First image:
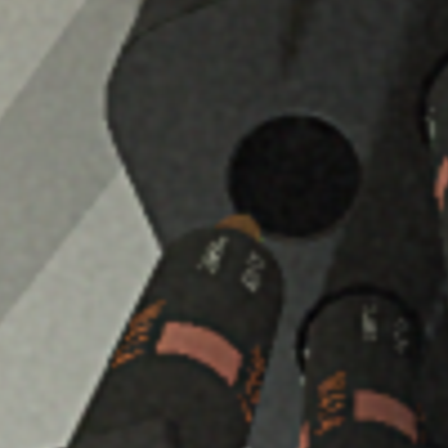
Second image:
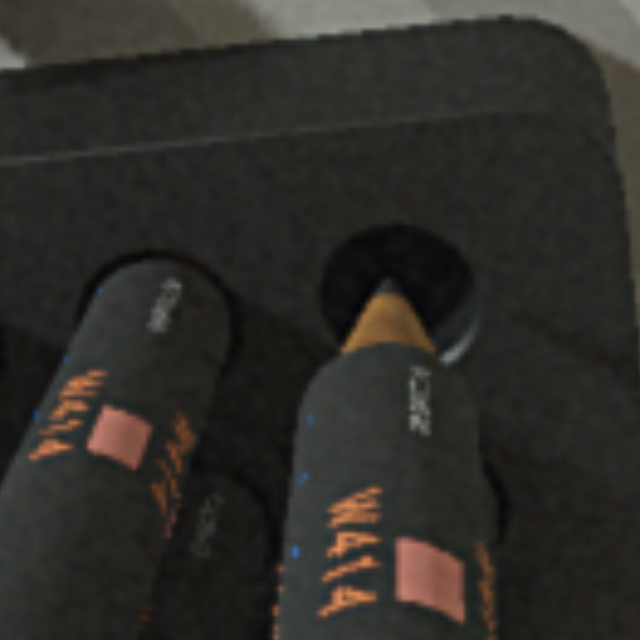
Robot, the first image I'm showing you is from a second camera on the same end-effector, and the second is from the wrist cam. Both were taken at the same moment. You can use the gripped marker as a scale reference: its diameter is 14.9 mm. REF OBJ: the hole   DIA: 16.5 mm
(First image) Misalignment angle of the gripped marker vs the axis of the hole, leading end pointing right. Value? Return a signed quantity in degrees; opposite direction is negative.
4
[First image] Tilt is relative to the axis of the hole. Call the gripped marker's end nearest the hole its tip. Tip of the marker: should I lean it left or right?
Left.
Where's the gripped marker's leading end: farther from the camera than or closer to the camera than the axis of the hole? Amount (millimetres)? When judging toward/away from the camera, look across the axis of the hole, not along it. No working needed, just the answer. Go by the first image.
Farther, 2.4 mm
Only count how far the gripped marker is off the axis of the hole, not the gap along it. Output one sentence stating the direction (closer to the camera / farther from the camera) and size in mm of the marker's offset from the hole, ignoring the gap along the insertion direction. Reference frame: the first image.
The marker is 2.4 mm farther from the camera.
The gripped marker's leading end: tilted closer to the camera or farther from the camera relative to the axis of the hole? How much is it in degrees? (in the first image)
Farther, 2 deg
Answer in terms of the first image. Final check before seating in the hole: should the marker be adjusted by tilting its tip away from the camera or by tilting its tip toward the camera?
It should be adjusted by tilting its tip 2° toward the camera.
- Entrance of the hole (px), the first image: (295, 178)
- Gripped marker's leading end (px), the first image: (246, 214)
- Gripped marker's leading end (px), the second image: (389, 286)
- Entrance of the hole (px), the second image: (397, 301)
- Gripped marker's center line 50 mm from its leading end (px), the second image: (385, 589)
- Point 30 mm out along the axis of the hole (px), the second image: (376, 464)
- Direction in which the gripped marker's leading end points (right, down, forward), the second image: [-0.05, -0.24, 0.97]
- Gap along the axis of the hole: 8.3 mm
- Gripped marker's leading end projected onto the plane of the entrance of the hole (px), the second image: (394, 248)
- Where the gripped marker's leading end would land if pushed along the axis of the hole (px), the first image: (250, 191)
